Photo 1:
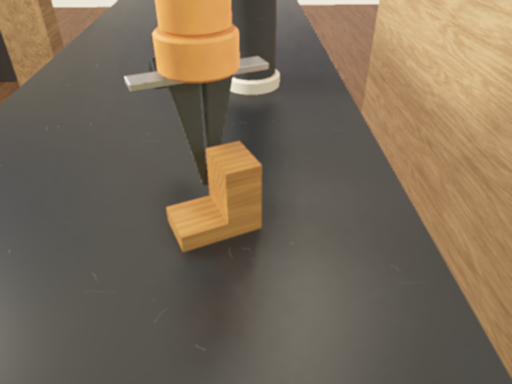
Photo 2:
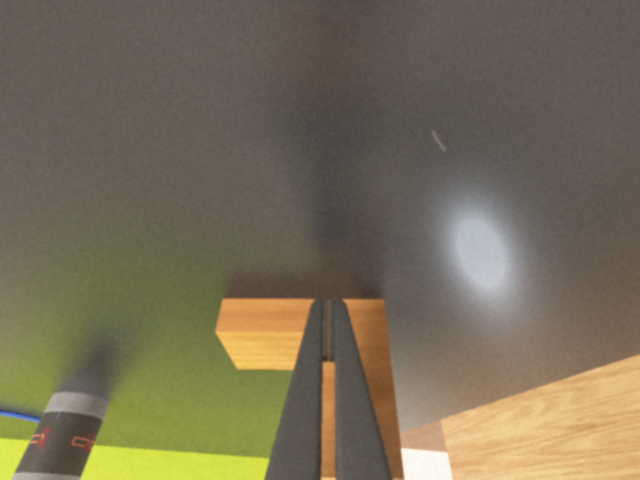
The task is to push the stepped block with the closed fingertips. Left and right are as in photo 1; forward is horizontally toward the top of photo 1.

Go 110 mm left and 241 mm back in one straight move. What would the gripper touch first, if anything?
The stepped block
